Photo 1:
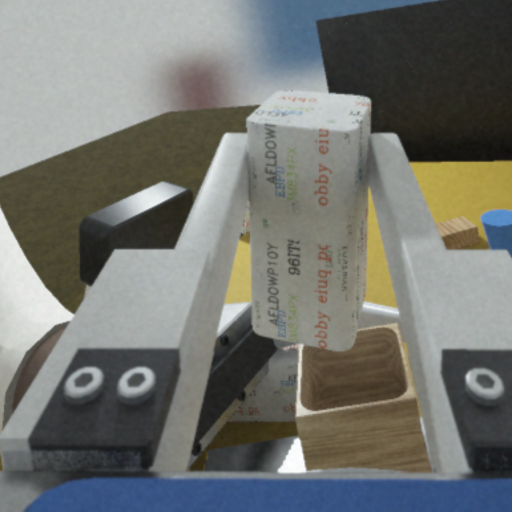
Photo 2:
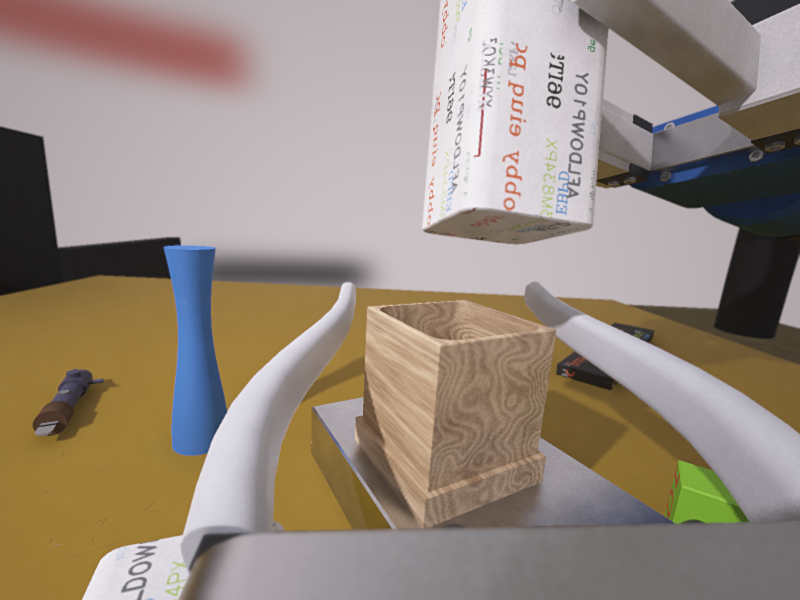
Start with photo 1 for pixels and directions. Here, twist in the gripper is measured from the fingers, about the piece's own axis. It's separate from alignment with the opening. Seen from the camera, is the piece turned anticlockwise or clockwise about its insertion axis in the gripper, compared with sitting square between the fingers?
Clockwise
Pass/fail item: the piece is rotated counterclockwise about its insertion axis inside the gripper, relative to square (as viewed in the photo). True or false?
False
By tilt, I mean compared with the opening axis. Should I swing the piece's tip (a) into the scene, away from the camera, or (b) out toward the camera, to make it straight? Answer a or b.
b
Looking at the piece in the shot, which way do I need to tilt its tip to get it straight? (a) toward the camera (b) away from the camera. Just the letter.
a
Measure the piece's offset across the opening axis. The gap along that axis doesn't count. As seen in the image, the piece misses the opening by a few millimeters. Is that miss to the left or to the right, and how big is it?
To the left, 11 mm
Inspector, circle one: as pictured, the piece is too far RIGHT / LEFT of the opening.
Left
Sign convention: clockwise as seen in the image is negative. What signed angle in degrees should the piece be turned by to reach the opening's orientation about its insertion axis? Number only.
15
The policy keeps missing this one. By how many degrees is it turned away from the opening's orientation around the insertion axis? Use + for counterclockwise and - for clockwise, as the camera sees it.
-15°
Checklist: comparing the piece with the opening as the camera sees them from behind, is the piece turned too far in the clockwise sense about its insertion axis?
Yes
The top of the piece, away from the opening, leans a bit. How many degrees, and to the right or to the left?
10° to the right
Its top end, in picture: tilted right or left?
right
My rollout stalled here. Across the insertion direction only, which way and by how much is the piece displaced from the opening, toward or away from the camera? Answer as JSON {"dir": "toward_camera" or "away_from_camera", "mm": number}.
{"dir": "toward_camera", "mm": 3}
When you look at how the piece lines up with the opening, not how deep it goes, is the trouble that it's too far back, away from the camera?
No
